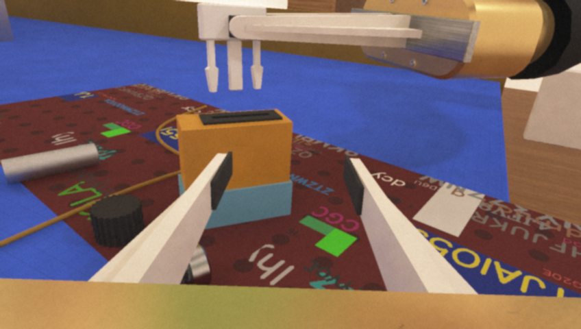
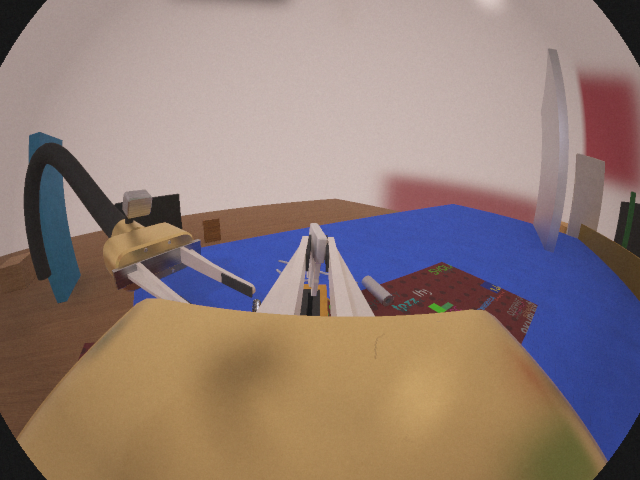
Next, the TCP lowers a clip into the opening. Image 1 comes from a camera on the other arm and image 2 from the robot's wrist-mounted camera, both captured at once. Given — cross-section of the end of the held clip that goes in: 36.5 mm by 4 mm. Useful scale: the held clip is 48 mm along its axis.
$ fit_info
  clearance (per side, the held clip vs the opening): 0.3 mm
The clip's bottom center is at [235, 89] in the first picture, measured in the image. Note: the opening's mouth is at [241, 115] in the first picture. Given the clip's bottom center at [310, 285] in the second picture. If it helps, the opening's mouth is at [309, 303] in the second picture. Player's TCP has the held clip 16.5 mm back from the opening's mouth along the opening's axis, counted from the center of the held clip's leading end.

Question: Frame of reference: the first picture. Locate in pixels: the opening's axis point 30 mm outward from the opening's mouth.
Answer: [240, 67]
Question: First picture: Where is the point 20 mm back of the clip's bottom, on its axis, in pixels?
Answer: [234, 55]
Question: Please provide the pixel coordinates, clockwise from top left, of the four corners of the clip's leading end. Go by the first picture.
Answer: [208, 91], [258, 87], [261, 88], [211, 92]
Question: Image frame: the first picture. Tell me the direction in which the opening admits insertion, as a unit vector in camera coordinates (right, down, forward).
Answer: [-0.06, 0.91, 0.42]
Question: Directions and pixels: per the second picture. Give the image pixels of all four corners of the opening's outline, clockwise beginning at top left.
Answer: [308, 292], [313, 292], [311, 317], [305, 316]
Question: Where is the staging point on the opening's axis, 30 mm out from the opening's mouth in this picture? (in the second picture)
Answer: [310, 272]
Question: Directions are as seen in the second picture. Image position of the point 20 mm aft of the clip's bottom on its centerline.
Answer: [313, 263]
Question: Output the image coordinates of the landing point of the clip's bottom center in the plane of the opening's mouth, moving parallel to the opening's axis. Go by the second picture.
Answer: [310, 301]
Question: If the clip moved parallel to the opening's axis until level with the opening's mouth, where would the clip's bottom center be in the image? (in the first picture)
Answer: [236, 115]
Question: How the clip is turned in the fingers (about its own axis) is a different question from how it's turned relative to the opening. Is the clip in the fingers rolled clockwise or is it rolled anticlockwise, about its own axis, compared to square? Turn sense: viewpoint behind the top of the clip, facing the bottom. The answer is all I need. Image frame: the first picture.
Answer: Anticlockwise
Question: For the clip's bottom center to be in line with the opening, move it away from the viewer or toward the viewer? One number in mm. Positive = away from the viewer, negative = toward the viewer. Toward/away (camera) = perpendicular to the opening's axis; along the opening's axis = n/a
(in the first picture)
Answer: 0.4
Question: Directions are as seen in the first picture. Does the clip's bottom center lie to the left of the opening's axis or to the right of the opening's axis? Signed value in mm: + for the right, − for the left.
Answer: -3.1
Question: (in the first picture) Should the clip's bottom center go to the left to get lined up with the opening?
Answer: No
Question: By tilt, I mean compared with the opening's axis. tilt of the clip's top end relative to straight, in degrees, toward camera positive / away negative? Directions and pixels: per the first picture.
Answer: -5°
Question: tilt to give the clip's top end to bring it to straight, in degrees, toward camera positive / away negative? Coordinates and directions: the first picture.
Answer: +5°
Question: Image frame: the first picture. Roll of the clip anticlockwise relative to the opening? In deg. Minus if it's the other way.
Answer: 10
